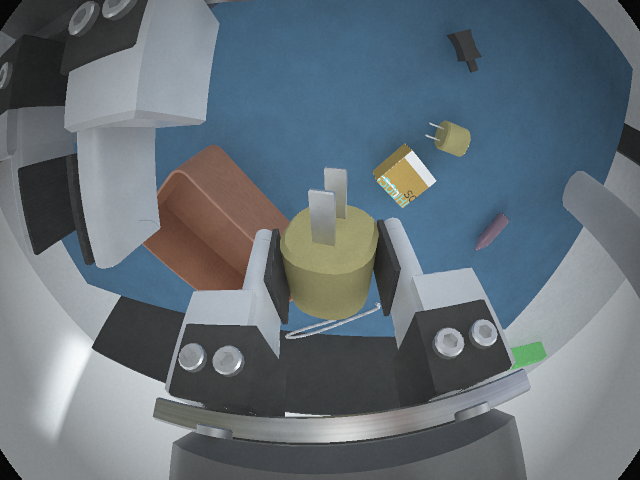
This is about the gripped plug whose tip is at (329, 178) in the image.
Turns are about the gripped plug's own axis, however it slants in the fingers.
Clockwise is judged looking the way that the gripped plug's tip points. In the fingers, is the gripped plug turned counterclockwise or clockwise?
Counterclockwise
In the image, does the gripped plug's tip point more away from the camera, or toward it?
Toward
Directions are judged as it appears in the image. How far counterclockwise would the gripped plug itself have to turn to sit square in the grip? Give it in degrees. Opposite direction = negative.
20
